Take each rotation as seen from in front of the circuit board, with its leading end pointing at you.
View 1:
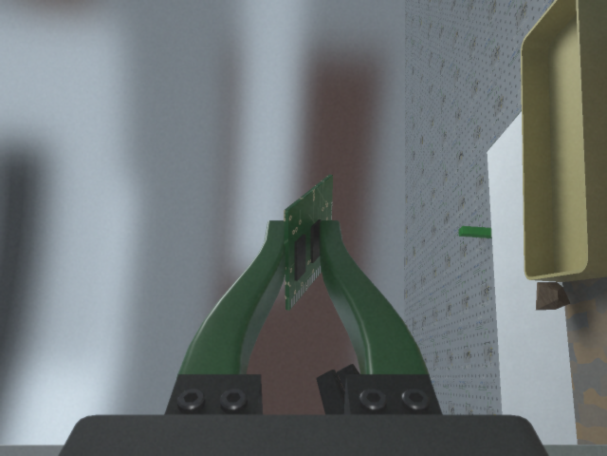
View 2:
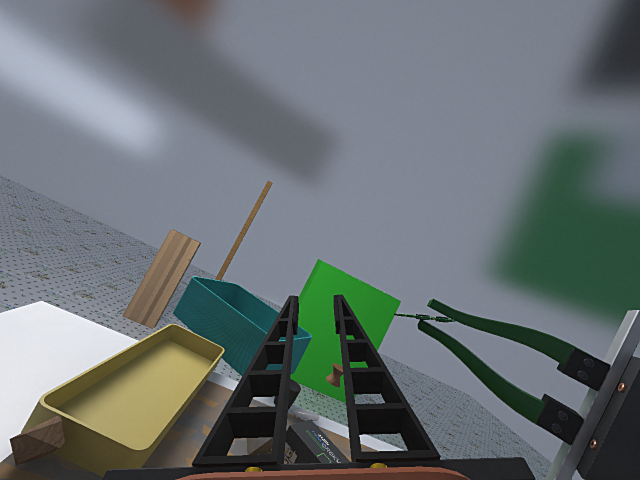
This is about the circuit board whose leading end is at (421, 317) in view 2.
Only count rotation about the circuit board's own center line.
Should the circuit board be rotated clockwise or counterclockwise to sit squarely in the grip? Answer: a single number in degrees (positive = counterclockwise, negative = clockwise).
-24

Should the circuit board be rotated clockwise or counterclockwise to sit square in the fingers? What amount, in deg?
24 degrees clockwise
